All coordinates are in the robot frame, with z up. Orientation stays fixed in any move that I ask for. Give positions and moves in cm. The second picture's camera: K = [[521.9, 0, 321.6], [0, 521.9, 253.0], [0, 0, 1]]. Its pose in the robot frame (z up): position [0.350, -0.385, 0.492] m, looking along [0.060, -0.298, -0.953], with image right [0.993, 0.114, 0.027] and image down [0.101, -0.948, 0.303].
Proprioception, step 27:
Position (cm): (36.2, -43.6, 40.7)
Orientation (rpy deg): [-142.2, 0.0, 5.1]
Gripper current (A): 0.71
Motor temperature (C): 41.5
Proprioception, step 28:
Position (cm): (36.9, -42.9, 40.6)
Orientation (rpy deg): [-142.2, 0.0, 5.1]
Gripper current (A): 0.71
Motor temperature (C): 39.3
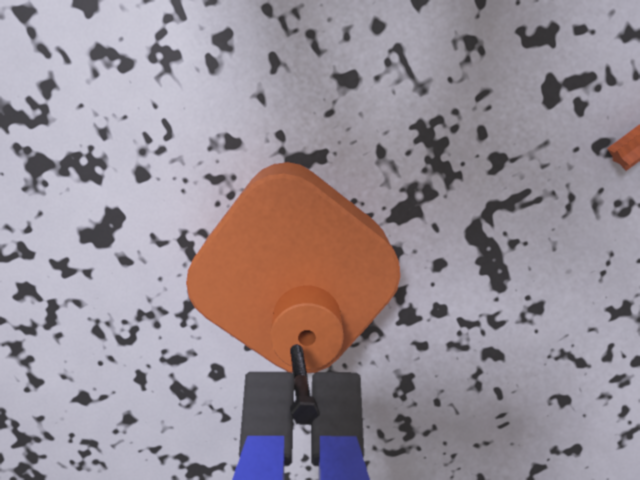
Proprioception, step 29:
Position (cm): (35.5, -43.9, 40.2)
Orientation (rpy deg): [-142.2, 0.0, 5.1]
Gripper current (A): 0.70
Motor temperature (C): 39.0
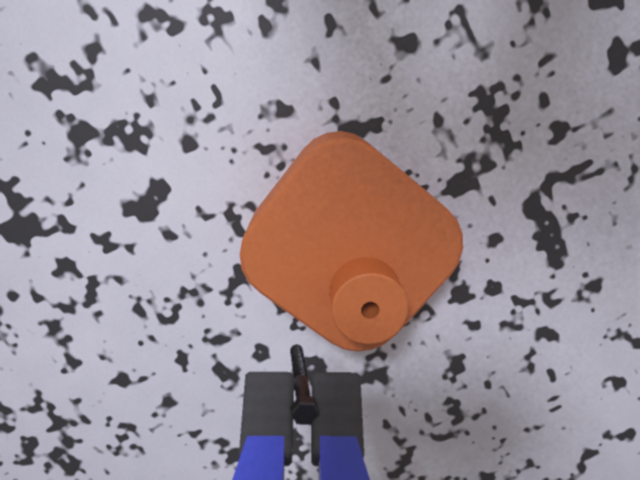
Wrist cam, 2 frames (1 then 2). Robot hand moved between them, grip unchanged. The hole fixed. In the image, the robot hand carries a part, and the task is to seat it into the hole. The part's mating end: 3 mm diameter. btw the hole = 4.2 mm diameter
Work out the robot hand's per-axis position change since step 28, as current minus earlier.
(-1.4, -1.0, -0.4)
